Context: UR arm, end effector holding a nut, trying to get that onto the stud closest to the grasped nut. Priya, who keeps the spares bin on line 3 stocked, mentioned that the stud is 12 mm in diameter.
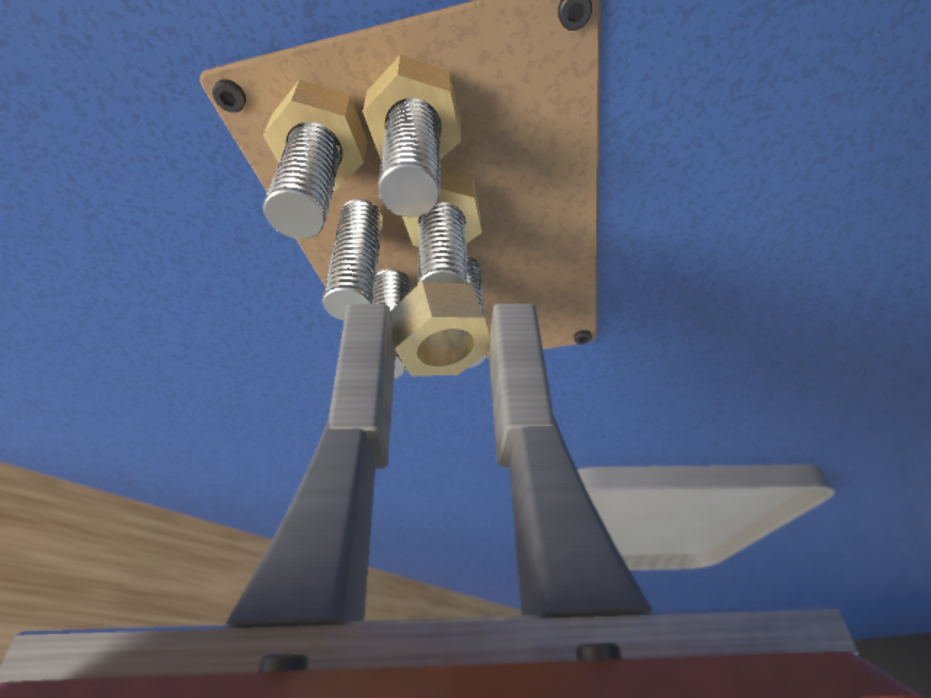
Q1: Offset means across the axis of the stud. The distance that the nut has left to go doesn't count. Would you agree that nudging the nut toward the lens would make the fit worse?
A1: No
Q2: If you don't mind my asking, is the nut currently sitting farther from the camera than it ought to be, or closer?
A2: farther
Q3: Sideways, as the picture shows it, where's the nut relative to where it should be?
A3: Too far left
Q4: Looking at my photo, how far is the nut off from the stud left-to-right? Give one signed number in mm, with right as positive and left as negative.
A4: -2 mm
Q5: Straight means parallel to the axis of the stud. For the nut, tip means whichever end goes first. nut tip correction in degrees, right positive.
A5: 12
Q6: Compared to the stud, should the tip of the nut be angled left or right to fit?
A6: Right.
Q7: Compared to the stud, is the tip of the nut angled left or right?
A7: Left.
